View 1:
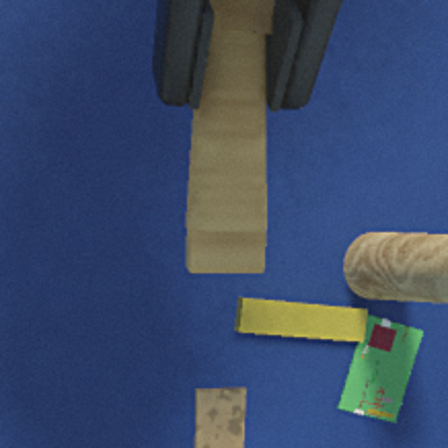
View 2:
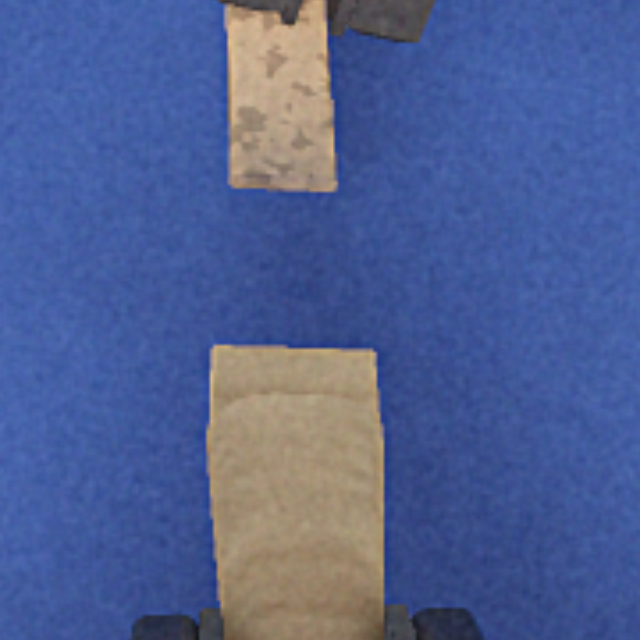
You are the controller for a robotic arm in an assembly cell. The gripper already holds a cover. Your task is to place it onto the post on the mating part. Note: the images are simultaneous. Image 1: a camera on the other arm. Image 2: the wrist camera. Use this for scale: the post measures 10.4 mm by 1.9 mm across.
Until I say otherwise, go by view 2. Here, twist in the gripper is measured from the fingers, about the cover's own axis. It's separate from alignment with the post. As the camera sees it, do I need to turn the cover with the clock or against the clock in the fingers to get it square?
against
